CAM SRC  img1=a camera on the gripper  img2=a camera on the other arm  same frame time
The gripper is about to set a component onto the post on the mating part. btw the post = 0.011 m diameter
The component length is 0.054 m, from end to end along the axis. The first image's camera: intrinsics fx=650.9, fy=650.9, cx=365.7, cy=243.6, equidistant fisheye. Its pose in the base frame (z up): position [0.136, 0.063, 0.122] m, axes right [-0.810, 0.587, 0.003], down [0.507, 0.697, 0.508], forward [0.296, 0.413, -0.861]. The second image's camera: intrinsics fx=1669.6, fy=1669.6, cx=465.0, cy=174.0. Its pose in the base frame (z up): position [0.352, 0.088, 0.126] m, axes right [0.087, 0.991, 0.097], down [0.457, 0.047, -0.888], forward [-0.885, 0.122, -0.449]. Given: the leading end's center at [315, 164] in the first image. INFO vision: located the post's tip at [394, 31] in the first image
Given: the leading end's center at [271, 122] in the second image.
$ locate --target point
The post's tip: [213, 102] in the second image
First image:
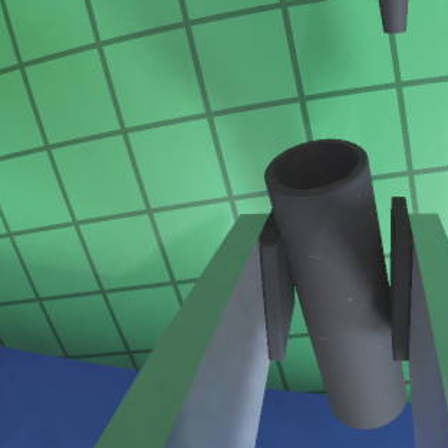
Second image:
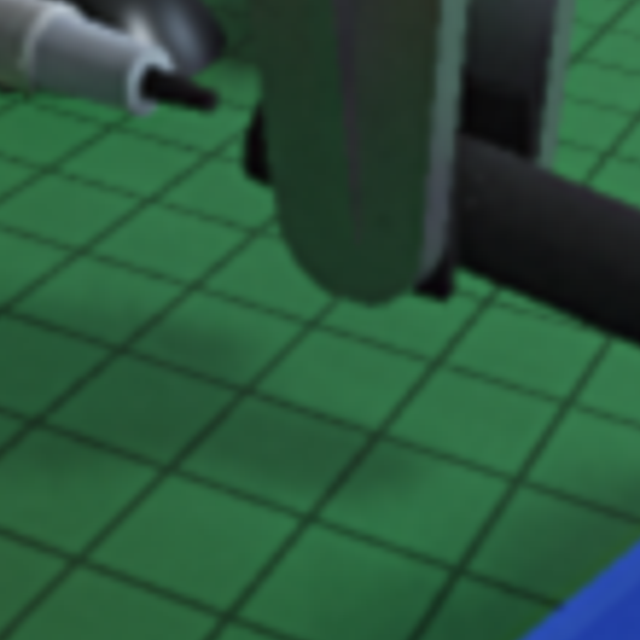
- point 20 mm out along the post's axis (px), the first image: [400, 158]
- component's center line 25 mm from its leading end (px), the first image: [343, 291]
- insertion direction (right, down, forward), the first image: [-0.06, -0.86, -0.51]
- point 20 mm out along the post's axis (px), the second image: [339, 143]
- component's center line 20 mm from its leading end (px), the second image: [414, 183]
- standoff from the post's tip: 17.3 mm
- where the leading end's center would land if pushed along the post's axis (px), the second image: [157, 85]
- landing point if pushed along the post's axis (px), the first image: [303, 47]

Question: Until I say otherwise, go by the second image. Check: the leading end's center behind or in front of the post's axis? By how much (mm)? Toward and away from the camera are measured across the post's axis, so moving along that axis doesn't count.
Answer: 14.2 mm in front

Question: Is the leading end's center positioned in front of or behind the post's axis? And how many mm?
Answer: 14.2 mm in front

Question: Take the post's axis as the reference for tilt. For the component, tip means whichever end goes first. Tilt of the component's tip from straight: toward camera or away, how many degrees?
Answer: Toward, 8°

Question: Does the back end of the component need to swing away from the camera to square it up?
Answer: No

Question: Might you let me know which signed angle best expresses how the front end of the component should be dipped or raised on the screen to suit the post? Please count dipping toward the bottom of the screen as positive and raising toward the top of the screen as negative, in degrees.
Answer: +5°

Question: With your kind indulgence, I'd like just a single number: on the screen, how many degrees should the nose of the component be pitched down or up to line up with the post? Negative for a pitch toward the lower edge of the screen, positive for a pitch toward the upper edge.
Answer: -5°
